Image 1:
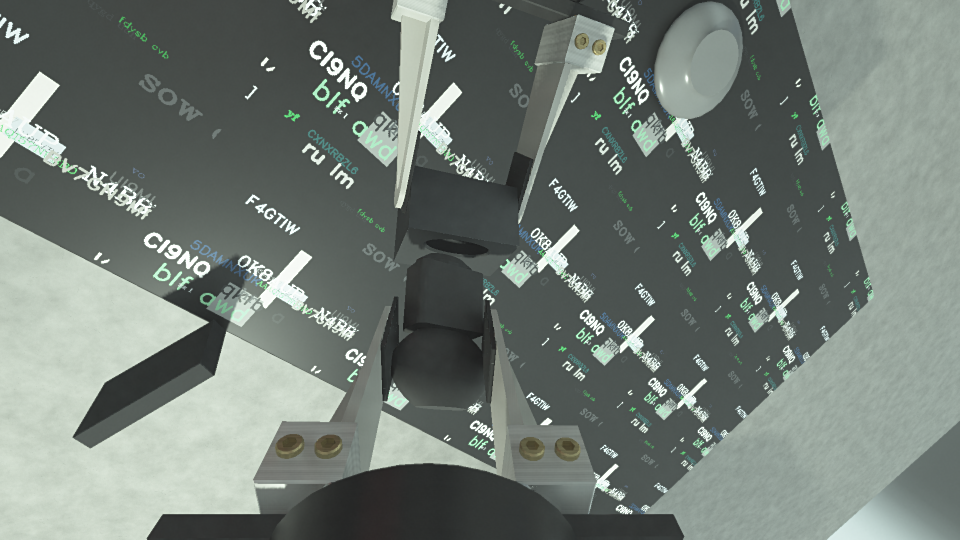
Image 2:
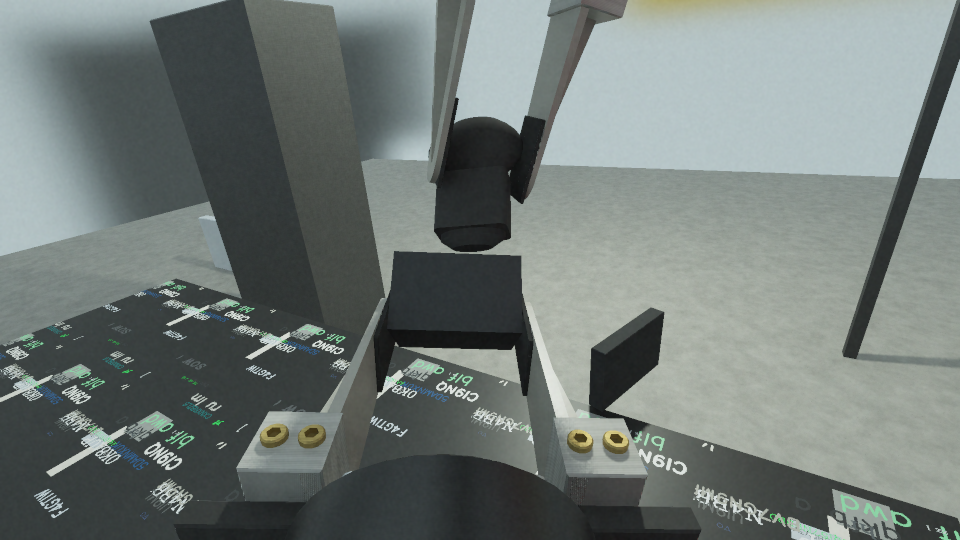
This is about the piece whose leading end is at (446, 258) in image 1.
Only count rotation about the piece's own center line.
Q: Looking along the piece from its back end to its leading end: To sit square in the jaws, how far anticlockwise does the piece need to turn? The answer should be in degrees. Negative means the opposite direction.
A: +30
